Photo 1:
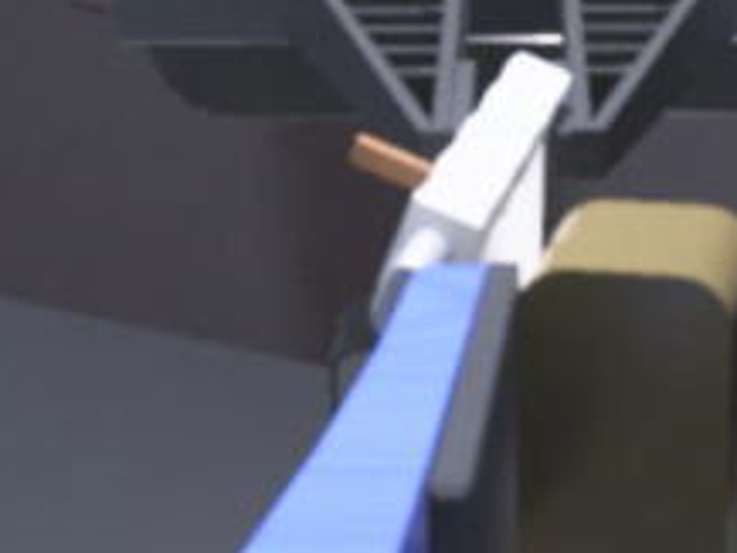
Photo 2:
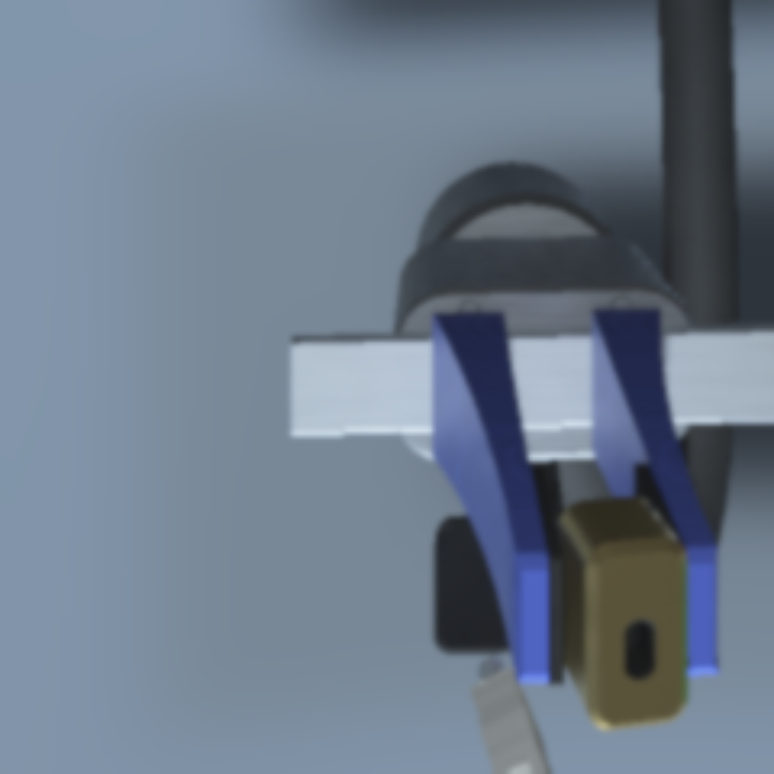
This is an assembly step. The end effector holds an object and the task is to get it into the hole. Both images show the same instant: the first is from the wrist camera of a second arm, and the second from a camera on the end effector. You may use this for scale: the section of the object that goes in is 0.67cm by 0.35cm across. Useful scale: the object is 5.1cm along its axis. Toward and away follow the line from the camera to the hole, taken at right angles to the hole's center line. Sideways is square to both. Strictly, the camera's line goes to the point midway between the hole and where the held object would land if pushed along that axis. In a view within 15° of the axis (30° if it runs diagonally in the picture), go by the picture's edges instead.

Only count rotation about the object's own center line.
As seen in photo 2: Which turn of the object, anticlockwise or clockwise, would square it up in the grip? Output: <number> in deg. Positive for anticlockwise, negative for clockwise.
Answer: -22

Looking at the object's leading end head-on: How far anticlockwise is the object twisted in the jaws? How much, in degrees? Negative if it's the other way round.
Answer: -22

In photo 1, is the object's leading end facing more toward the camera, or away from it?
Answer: toward

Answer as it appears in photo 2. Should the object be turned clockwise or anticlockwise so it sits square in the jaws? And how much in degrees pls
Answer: 22° clockwise
